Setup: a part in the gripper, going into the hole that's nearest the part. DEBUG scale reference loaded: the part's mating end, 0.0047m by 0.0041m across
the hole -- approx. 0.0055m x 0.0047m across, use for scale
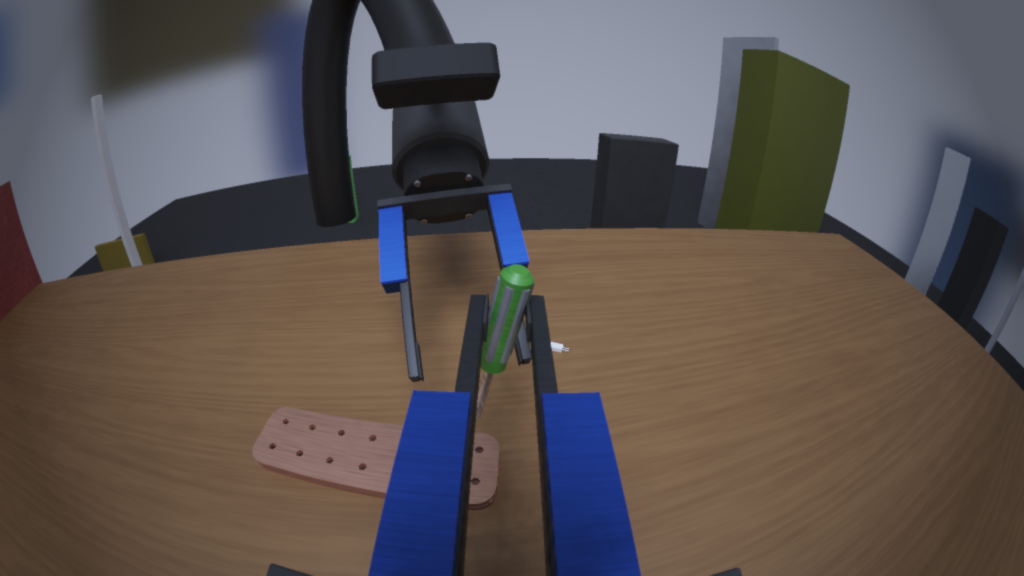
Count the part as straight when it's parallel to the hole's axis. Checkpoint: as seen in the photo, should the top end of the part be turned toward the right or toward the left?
left
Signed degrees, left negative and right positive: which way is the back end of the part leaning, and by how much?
+13°
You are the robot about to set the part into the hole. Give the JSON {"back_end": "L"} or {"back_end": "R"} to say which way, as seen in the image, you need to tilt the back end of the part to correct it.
{"back_end": "L"}
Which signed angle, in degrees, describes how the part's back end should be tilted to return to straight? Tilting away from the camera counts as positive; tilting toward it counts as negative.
+3°
